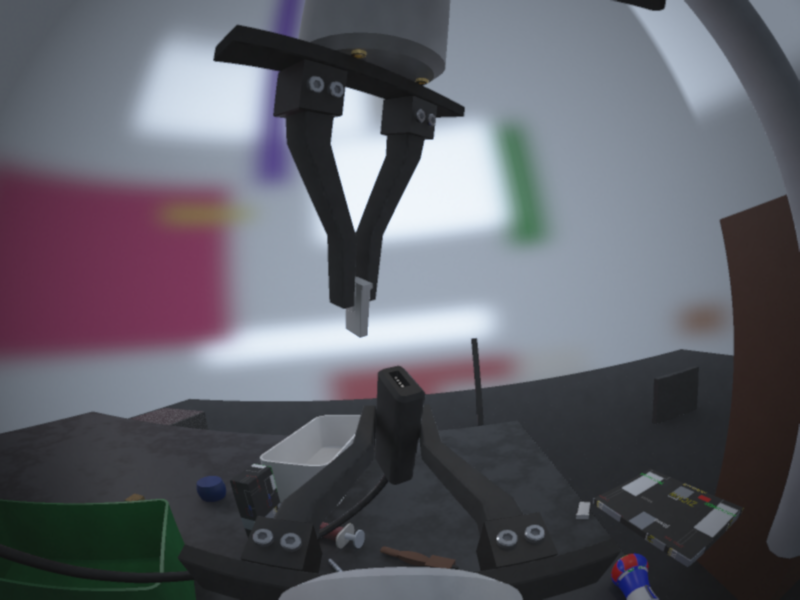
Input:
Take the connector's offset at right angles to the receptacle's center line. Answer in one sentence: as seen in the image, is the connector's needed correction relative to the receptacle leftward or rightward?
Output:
Its needed correction is rightward.

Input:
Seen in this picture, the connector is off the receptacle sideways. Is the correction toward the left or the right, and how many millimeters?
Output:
Toward the right, 18.8 mm

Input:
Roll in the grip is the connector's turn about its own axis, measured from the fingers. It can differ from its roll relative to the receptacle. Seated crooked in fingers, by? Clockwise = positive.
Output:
+6°

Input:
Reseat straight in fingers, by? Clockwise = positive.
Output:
-6°

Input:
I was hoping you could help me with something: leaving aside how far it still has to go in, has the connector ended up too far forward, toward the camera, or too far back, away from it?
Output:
back

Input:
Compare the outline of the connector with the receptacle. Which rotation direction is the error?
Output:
Counterclockwise
